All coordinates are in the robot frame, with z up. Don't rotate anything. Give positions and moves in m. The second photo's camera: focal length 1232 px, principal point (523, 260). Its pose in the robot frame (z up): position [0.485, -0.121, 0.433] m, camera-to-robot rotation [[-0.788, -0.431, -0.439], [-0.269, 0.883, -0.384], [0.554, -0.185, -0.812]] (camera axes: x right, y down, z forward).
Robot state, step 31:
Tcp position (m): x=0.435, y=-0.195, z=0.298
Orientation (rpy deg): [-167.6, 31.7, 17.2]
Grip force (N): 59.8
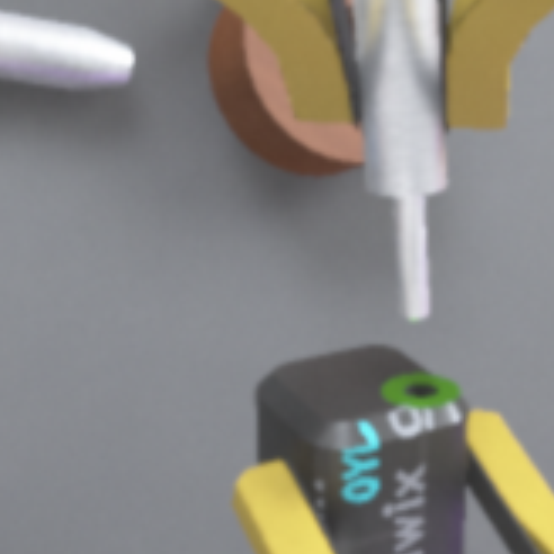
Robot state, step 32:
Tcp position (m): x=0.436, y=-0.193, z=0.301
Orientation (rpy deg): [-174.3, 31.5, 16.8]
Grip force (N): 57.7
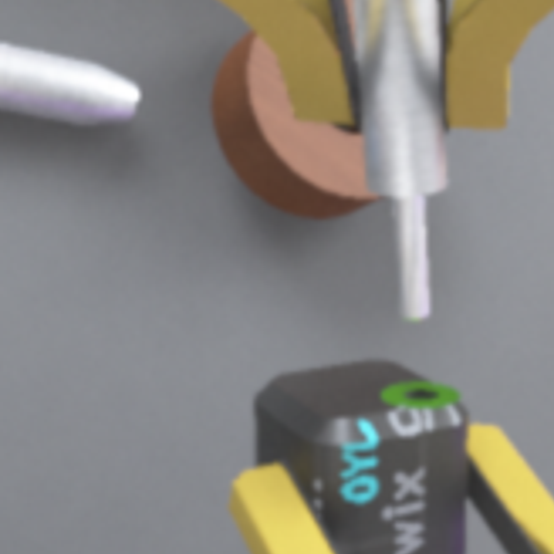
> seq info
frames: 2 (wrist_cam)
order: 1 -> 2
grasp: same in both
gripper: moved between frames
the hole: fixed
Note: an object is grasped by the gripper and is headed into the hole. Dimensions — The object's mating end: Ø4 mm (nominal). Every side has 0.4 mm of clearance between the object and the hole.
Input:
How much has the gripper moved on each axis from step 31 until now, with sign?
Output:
x=0.001, y=0.002, z=0.003
